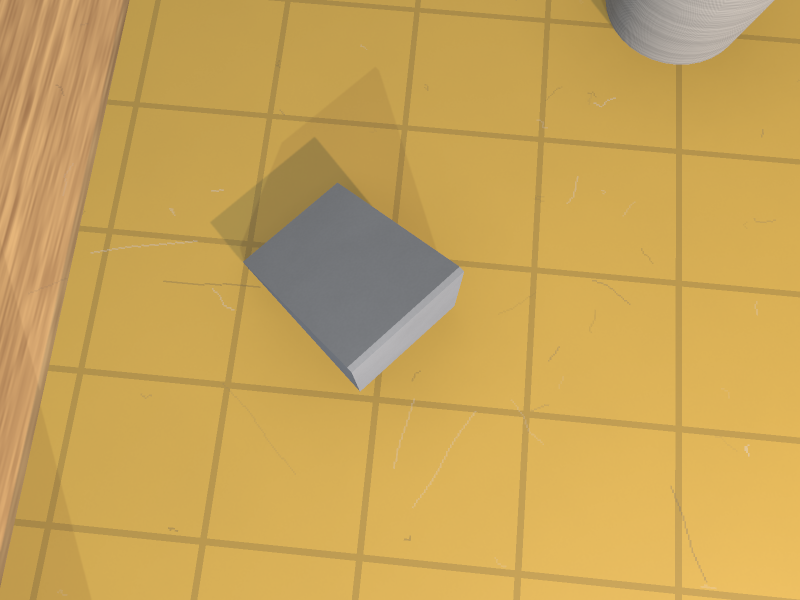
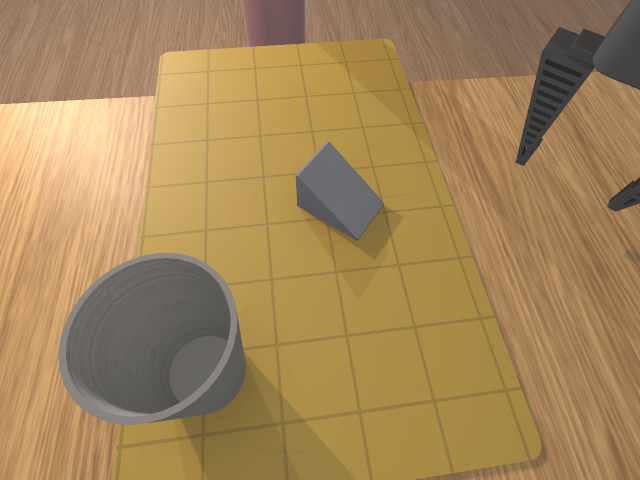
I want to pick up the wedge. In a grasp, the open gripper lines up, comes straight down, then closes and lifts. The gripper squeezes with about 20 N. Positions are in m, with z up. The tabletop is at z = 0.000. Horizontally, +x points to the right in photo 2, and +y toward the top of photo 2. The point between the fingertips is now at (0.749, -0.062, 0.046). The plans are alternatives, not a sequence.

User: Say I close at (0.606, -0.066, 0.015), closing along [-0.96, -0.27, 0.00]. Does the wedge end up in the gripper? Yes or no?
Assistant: No

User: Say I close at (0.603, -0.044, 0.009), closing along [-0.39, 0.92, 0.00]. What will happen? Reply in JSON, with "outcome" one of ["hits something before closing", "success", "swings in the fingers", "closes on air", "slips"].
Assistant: {"outcome": "slips"}

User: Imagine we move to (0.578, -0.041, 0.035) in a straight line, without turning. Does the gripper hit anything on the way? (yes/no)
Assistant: yes
